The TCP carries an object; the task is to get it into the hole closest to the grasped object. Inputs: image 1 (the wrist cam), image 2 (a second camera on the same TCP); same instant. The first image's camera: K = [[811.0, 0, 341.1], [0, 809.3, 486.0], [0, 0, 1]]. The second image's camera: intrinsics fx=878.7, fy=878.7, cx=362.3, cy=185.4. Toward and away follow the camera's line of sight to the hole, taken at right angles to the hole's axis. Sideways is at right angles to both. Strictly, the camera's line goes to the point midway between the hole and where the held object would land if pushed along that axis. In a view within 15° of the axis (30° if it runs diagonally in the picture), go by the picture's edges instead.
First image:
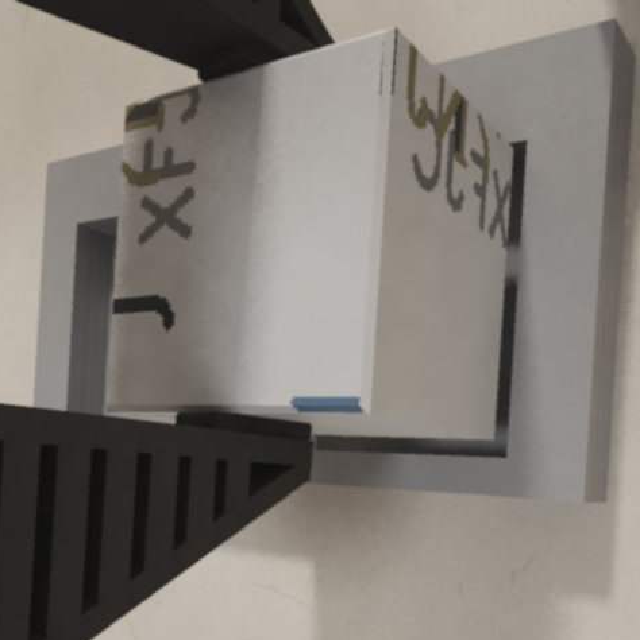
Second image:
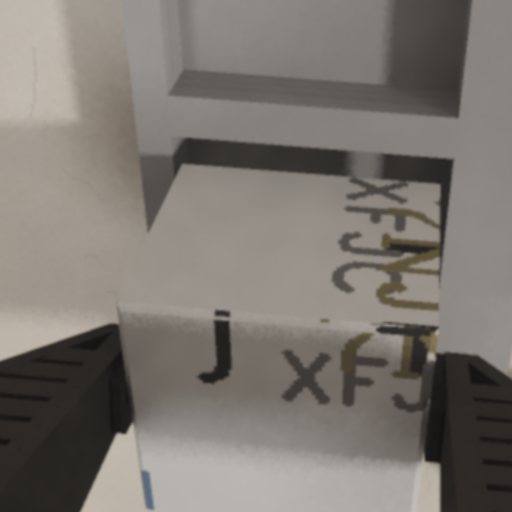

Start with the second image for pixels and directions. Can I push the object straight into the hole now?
Yes. It's lined up and straight, so guide it straight in.
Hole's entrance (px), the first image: [380, 309]
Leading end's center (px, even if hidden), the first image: [380, 304]
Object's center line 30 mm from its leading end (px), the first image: [244, 246]
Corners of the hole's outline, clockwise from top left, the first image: [275, 186], [527, 139], [506, 458], [259, 448]
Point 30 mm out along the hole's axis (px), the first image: [245, 254]
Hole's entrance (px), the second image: [309, 261]
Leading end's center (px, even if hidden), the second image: [309, 272]
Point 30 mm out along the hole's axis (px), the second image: [278, 401]
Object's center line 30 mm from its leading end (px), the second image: [279, 417]
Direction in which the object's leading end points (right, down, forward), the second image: [0.08, -0.54, 0.84]
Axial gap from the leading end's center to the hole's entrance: 2 mm
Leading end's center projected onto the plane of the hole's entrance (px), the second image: [311, 266]
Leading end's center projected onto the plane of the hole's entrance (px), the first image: [386, 307]
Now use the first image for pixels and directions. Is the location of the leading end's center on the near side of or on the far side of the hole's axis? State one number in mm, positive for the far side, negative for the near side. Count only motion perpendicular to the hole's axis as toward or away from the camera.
-1
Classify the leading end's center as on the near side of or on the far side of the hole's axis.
Near side
